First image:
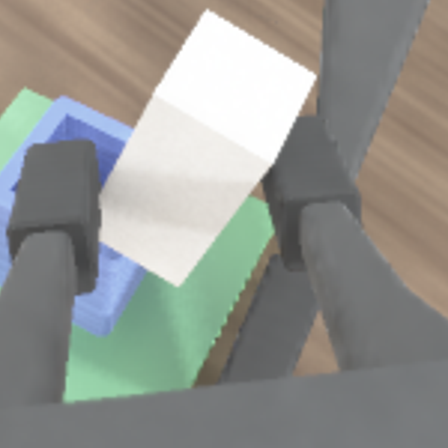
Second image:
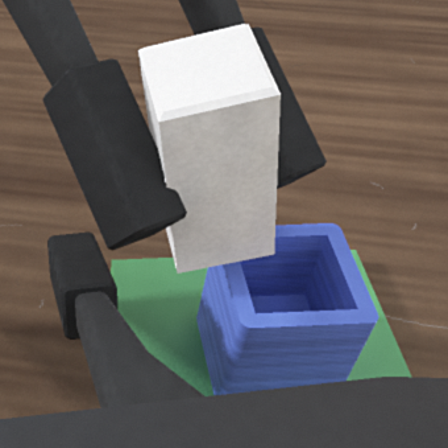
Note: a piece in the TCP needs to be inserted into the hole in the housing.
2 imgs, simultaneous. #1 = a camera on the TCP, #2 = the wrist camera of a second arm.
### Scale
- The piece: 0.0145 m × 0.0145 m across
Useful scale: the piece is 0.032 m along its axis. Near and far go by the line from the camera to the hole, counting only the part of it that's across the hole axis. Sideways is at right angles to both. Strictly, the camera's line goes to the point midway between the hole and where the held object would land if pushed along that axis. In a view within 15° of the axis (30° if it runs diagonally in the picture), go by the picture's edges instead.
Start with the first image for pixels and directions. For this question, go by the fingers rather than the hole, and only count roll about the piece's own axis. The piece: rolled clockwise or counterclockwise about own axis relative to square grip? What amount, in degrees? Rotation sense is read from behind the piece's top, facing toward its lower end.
clockwise, 30 degrees
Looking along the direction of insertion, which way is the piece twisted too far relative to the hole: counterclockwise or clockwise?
counterclockwise
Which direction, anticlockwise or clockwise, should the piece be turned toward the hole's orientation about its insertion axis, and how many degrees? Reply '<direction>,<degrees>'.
clockwise,2
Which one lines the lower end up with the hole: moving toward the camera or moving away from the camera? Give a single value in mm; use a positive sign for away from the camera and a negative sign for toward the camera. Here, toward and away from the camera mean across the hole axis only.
9
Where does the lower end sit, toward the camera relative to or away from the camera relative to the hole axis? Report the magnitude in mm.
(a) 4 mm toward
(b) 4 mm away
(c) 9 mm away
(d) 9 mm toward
d
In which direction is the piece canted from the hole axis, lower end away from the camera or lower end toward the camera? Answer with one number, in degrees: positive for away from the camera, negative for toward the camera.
1
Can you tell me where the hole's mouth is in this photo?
[87, 174]
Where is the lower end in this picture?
[151, 220]
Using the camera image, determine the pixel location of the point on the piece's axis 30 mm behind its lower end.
[233, 92]
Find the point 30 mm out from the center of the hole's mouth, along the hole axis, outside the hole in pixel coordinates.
[101, 30]
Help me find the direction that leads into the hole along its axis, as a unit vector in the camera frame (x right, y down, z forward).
[-0.14, 0.58, 0.80]
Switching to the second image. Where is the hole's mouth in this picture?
[292, 272]
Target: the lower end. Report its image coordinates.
[214, 231]
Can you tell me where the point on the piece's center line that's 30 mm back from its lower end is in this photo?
[205, 80]
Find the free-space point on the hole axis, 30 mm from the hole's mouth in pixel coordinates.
[347, 118]
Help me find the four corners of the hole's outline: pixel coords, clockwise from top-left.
[233, 238], [327, 234], [358, 309], [255, 313]
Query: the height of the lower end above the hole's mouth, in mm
5 mm
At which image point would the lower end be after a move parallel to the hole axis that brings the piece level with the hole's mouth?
[209, 252]
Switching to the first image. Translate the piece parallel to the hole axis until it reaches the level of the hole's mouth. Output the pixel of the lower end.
[147, 239]
